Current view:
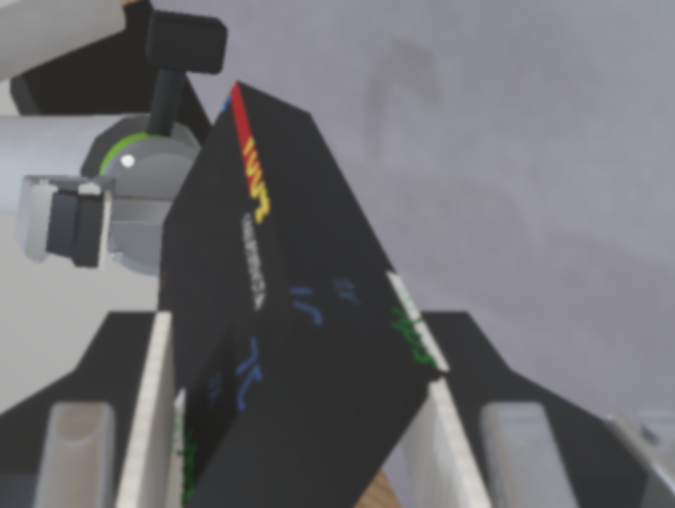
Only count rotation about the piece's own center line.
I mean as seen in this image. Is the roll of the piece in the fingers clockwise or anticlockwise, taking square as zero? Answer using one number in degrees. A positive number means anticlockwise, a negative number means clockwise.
-27
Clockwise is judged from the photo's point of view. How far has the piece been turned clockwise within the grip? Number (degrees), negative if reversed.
27
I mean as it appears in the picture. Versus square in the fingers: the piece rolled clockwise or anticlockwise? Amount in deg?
27° clockwise
